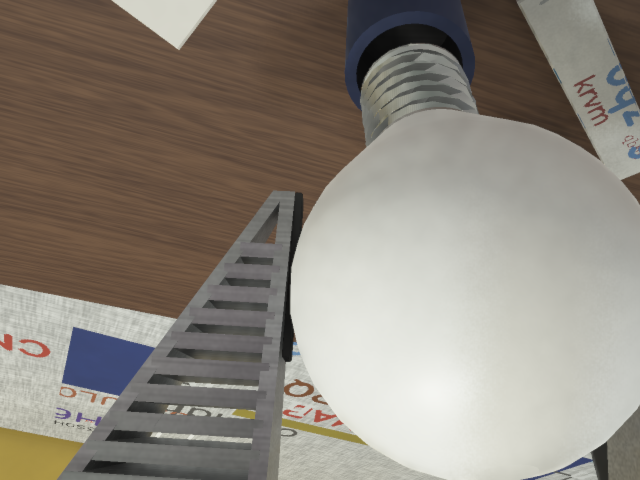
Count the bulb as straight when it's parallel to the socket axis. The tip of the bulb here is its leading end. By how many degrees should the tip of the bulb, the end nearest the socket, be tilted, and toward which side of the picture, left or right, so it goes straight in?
4.8° to the right
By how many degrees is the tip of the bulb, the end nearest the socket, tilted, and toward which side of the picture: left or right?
4.8° to the left
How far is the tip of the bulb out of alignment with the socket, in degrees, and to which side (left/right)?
4.8 degrees, left
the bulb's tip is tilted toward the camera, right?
yes
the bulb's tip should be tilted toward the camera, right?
no
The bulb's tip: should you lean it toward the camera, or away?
away
